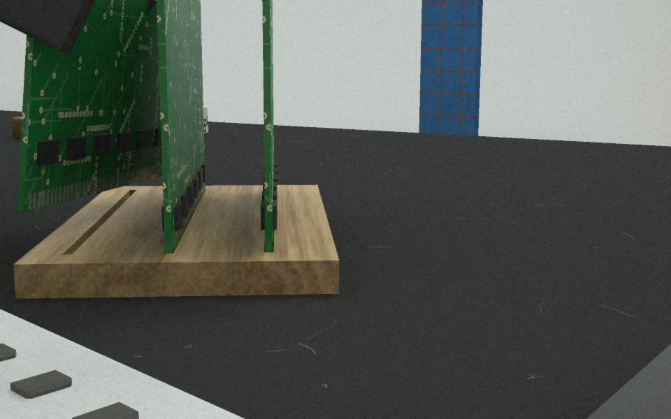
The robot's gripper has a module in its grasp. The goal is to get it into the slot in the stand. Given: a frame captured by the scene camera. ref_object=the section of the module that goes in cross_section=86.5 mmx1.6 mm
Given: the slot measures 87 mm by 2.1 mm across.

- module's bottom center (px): (104, 190)
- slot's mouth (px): (106, 216)
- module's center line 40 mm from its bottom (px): (115, 37)
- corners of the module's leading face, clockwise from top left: (21, 210), (158, 175), (163, 176), (28, 211)
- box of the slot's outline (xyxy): [63, 190, 135, 253]
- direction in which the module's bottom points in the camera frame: [-0.11, 0.98, 0.15]
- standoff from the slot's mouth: 7.0 mm
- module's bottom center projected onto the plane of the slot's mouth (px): (106, 216)
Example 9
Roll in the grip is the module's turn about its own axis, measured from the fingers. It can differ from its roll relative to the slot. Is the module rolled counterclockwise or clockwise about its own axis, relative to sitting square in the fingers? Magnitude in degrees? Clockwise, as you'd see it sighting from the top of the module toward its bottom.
clockwise, 13 degrees
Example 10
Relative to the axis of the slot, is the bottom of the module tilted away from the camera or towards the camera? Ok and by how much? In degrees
0 degrees
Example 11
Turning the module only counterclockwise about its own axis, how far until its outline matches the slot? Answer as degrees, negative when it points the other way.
13
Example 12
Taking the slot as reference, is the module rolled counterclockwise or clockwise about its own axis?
clockwise
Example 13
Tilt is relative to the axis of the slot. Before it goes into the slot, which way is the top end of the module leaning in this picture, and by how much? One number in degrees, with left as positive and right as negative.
-6°
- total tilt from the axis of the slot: 6 degrees
